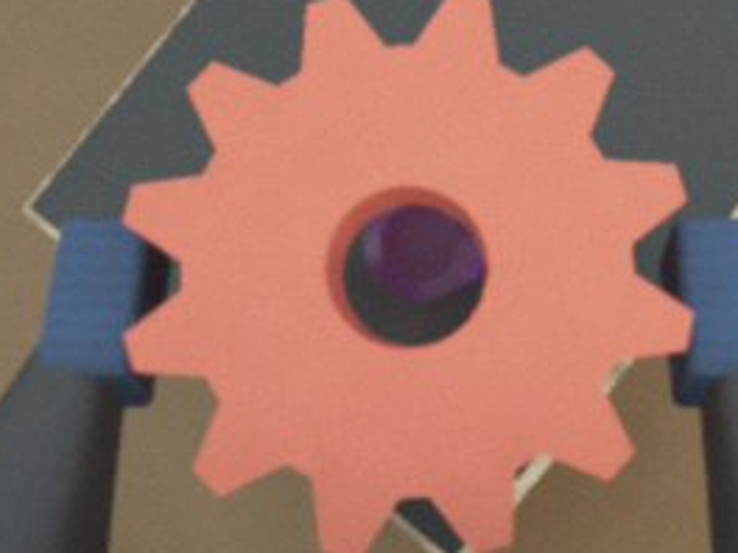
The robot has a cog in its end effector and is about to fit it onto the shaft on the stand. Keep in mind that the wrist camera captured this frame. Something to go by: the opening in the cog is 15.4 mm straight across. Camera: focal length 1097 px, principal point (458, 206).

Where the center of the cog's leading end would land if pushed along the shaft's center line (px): (417, 274)

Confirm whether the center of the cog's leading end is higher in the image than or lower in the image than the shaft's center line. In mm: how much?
Lower, 3.6 mm

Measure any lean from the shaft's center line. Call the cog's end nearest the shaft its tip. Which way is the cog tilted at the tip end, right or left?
Left
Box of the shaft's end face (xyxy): [379, 202, 458, 281]
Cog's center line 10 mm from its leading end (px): (409, 270)
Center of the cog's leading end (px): (413, 274)
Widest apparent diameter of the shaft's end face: 79 px
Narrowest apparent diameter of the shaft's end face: 78 px

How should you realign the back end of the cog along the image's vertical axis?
Tilt it down

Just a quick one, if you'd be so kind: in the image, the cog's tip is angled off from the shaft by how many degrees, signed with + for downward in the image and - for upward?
+3°
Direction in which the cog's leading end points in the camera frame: [0.00, 0.11, 0.99]
